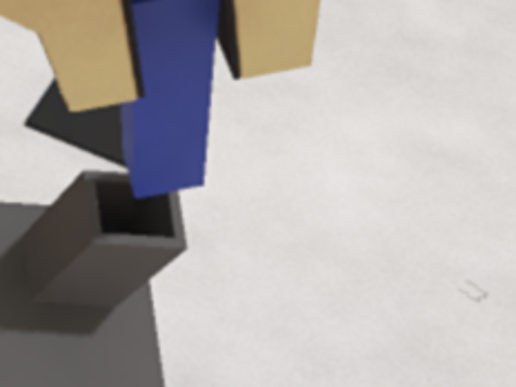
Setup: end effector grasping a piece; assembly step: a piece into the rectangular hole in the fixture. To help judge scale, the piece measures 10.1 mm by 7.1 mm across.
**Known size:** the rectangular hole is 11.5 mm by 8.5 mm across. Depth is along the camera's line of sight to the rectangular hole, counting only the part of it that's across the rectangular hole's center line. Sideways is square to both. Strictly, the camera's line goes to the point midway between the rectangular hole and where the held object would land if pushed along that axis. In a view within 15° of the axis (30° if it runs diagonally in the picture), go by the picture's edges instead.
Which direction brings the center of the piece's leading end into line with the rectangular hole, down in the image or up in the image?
Down

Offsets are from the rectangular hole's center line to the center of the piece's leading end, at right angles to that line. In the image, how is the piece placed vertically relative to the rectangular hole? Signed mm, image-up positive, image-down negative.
+1.3 mm

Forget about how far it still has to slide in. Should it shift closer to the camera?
Yes

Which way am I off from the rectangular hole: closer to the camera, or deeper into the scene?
Deeper into the scene.

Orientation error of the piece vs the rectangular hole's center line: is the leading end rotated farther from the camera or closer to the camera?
Farther

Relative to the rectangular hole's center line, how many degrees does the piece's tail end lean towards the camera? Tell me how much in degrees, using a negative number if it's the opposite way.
17.0

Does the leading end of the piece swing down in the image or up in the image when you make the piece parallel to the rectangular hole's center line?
Up

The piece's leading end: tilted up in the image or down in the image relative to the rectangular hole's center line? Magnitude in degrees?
13.3° down

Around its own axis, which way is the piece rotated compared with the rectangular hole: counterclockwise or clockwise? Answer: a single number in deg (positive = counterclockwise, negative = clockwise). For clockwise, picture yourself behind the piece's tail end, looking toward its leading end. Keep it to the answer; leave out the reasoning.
7.0

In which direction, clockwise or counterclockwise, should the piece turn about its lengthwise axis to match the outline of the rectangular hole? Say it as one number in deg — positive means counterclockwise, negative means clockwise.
-7.0
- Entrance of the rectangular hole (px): (135, 208)
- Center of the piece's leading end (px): (163, 170)
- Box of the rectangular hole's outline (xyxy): [95, 180, 175, 237]
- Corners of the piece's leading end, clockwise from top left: (123, 154), (191, 141), (204, 186), (135, 198)
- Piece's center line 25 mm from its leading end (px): (164, 107)
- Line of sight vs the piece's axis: 20.0°
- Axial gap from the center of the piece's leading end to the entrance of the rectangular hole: 7.9 mm
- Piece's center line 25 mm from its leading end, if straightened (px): (233, 102)
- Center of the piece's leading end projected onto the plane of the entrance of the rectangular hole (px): (143, 188)
